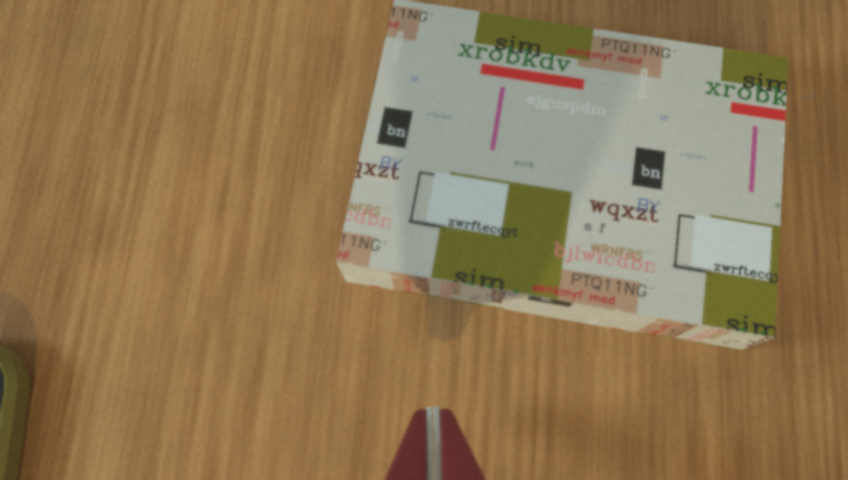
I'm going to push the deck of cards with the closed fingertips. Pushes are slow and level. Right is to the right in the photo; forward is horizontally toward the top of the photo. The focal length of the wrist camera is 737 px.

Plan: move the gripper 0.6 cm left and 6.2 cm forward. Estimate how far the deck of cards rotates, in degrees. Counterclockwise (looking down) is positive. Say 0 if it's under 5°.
-31

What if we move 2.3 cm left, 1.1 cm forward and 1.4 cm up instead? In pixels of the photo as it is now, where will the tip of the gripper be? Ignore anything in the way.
(310, 358)

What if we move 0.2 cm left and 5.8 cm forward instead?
(423, 152)

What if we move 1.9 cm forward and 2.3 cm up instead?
(432, 305)
